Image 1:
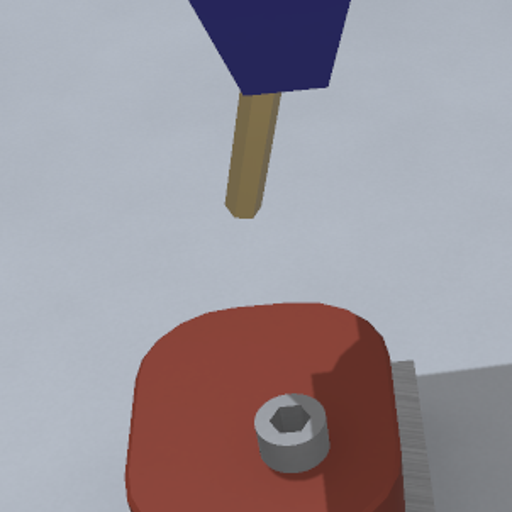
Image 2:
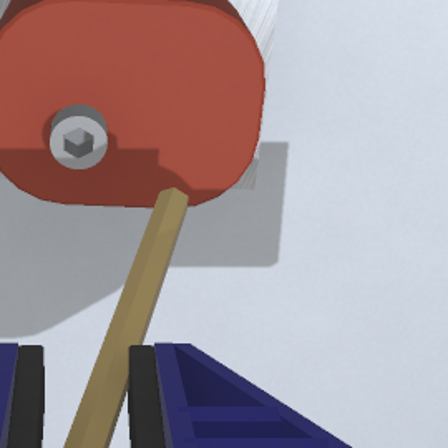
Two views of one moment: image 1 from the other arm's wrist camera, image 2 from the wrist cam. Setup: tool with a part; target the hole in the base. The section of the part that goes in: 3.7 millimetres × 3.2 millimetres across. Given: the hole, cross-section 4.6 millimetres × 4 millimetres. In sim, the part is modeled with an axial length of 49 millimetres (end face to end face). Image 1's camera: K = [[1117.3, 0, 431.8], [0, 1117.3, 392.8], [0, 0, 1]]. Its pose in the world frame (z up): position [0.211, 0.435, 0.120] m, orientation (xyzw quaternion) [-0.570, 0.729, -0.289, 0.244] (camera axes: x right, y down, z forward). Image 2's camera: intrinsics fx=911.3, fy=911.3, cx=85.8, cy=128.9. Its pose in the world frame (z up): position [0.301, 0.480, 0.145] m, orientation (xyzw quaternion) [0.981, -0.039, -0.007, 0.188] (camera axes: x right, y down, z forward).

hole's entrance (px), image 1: [290, 419]
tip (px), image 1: [242, 207]
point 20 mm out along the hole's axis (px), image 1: [265, 277]
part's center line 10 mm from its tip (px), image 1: [252, 142]
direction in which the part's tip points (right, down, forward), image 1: [-0.24, 0.48, 0.85]
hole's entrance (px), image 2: [78, 143]
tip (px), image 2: [174, 199]
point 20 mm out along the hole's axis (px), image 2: [77, 210]
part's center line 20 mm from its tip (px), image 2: [129, 326]
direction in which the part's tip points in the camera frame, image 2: [0.29, -0.55, 0.78]
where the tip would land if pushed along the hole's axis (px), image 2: [160, 131]
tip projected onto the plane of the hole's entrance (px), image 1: [269, 352]
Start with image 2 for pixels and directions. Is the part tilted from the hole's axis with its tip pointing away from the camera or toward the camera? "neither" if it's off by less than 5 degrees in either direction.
toward
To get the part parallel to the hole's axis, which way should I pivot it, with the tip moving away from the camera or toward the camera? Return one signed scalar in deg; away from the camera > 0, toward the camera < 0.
11.7
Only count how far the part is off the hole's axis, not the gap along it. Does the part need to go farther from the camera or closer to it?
Farther from the camera, by 0.7 mm.
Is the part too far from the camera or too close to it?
Too close to the camera, by 0.7 mm.
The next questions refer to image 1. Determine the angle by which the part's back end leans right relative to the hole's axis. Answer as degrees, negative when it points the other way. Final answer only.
11.7
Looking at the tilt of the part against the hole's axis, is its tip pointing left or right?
left
